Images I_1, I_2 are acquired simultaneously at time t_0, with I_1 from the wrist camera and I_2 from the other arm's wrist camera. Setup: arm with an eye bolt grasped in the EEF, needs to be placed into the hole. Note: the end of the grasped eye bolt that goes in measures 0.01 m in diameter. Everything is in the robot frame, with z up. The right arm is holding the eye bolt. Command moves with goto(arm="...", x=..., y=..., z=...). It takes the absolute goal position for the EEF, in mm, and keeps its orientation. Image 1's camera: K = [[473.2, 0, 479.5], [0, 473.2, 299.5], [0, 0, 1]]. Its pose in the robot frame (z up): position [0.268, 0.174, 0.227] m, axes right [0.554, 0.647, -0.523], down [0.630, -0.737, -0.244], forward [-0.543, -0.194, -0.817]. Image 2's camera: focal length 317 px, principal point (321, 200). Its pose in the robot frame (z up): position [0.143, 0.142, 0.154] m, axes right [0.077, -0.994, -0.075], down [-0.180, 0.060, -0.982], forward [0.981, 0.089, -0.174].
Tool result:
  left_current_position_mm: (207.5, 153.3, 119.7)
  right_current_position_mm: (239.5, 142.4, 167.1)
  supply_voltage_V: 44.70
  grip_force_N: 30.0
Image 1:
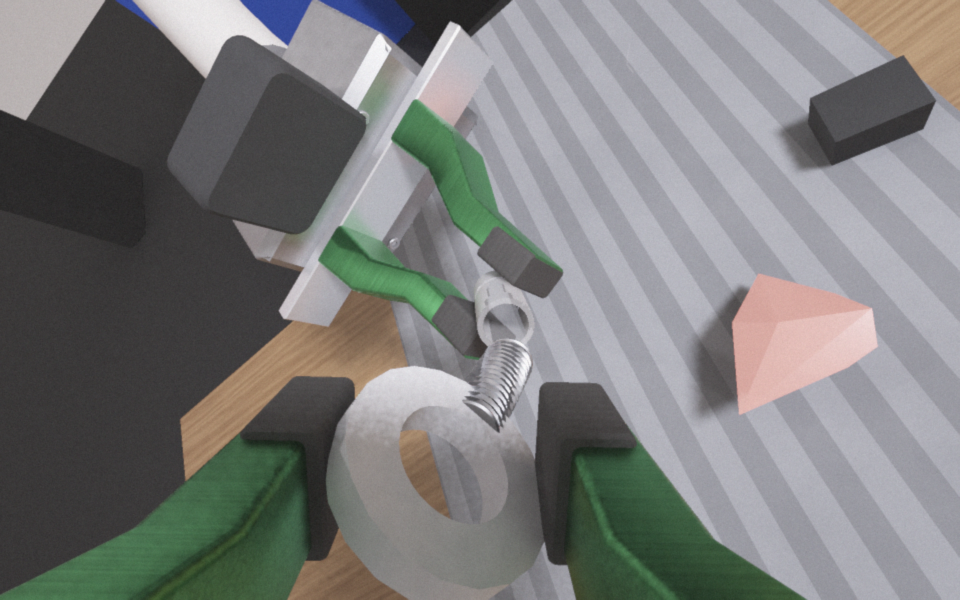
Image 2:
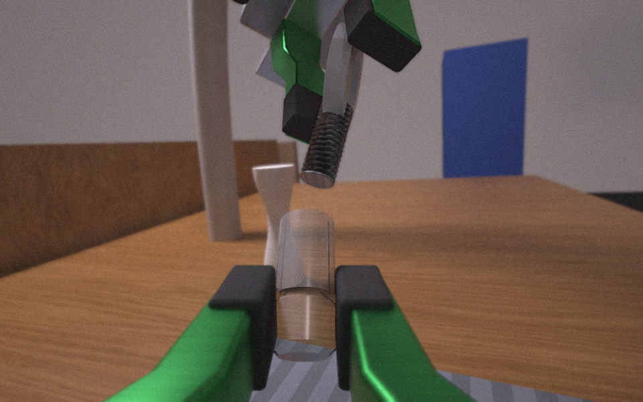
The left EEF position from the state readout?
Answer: (207.5, 153.3, 119.7)
